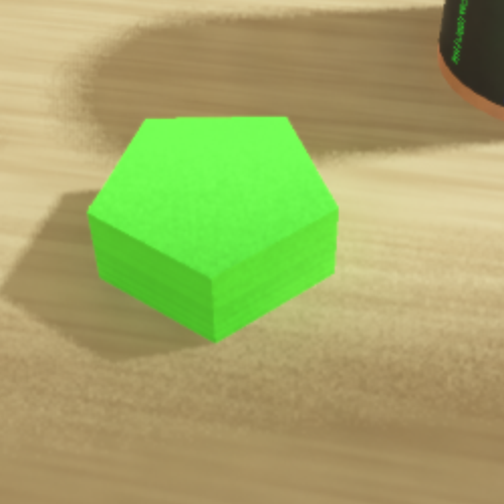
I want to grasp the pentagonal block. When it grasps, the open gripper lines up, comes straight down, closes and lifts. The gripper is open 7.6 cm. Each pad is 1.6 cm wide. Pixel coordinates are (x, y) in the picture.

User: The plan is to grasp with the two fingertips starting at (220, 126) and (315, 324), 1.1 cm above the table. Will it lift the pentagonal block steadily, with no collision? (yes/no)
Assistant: yes
